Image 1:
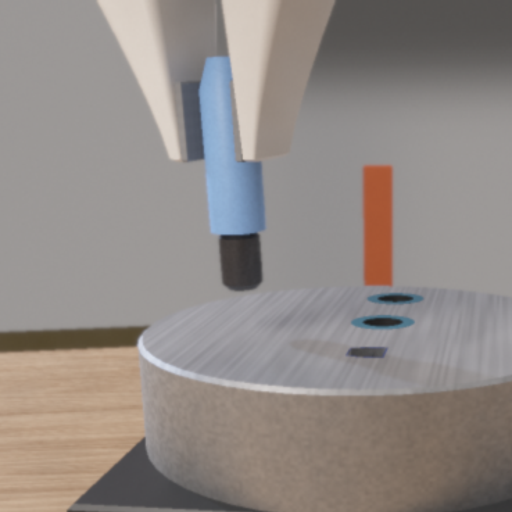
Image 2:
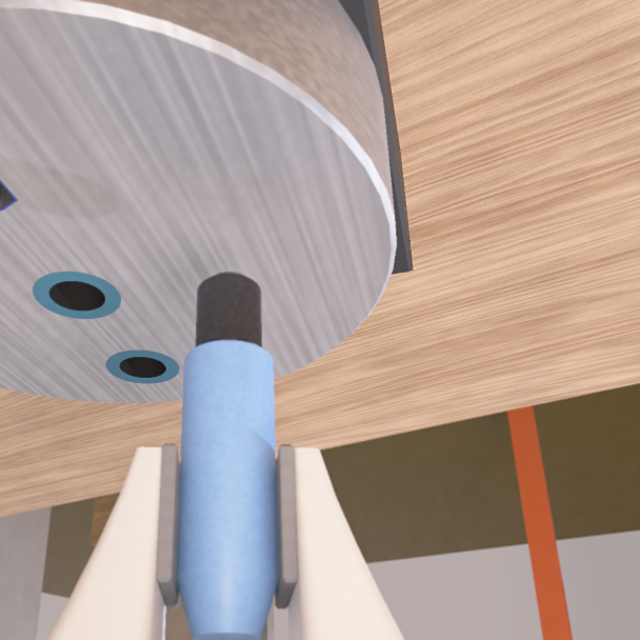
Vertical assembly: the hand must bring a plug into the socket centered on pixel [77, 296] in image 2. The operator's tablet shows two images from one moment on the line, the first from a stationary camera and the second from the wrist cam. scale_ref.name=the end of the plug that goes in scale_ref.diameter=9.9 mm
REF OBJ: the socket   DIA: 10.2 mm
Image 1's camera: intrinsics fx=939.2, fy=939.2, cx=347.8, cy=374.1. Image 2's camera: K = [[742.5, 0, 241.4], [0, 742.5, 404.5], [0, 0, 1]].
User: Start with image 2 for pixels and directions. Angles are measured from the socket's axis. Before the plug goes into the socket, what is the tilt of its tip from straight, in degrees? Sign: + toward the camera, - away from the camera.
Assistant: -2°
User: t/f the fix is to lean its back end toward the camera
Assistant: false
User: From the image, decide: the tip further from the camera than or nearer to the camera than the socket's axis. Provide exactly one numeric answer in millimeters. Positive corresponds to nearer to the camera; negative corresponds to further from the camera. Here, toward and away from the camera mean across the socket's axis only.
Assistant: +23.2
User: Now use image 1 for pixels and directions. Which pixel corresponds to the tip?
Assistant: (243, 288)
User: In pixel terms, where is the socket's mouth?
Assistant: (382, 322)
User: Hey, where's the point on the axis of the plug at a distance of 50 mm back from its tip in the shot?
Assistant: (226, 70)
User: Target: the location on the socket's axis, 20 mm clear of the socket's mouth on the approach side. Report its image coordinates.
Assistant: (382, 241)
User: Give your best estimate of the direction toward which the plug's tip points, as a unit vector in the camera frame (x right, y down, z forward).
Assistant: [0.04, 0.95, 0.31]
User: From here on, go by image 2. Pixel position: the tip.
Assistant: (229, 285)
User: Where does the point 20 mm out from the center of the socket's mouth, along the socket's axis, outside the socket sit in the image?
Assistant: (66, 394)
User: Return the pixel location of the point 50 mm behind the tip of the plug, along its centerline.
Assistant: (226, 615)
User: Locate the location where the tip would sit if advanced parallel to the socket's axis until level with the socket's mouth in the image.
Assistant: (230, 231)
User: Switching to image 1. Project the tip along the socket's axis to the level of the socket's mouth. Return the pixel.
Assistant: (245, 328)
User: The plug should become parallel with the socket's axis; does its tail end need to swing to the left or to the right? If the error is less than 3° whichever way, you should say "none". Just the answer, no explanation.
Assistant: none
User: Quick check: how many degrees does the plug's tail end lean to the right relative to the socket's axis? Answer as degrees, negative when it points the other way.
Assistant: -1
